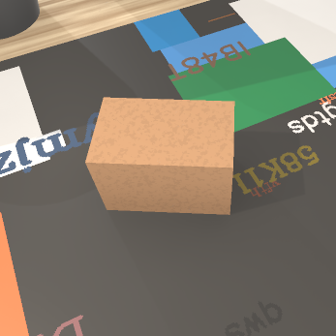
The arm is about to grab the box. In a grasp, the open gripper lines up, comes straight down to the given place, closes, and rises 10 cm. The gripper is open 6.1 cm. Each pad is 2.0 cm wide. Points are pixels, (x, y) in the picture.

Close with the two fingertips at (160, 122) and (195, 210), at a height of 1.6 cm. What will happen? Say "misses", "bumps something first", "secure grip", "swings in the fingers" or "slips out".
secure grip
